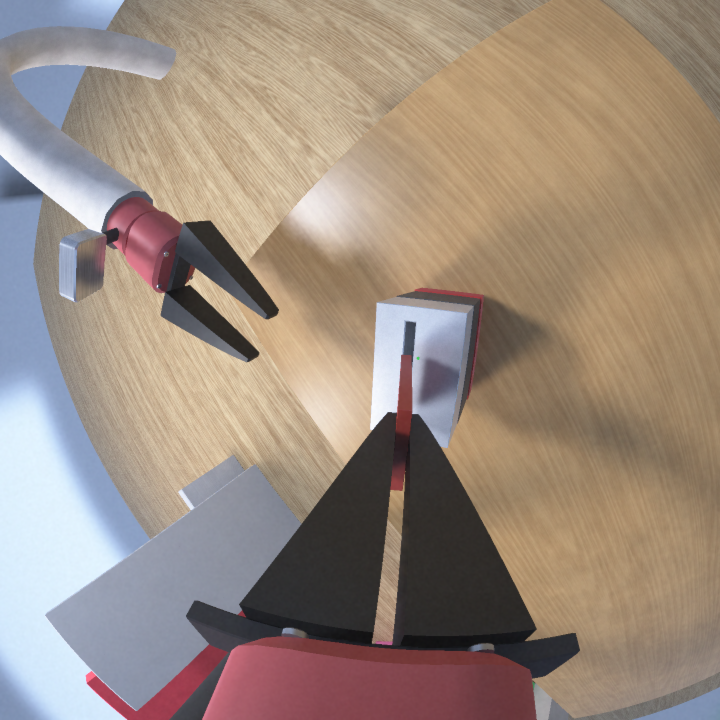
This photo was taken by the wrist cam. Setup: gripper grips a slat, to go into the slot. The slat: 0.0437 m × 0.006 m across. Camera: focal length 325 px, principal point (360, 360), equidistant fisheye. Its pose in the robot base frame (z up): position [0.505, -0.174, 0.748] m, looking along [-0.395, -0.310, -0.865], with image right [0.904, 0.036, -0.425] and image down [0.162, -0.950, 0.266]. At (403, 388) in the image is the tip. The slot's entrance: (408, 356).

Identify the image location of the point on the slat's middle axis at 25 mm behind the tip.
(402, 407)
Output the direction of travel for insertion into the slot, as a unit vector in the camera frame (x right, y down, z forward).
[0.43, -0.27, 0.87]
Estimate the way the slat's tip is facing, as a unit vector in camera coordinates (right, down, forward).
[0.14, -0.34, 0.93]
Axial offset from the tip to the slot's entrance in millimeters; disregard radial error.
11.1 mm
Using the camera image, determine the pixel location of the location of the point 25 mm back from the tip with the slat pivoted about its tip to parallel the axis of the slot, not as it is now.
(389, 404)
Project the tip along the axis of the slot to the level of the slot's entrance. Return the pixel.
(408, 382)
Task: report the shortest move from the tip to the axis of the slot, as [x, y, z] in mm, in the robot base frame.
[-2.1, 17.2, 0.0]
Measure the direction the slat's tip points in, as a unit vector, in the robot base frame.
[-0.30, 0.04, -0.95]
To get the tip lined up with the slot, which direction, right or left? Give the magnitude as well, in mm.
Left, 1.4 mm
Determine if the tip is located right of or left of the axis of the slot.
Right
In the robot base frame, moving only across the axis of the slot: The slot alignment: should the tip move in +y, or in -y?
+y
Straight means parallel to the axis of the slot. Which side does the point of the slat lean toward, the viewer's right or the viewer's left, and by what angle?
The viewer's left, 17.1°
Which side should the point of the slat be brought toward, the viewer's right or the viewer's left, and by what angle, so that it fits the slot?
The viewer's right, 17.1°
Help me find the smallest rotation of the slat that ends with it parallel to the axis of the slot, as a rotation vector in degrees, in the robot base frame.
[-2, -17, 0]
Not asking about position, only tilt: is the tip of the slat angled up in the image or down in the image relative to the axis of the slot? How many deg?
Up, 3.0 deg
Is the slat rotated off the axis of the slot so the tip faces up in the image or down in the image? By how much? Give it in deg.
Up, 3.0 deg
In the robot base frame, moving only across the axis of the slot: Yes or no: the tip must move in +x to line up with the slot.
No
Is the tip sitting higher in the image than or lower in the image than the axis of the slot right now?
Lower
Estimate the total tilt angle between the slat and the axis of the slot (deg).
17.4 deg
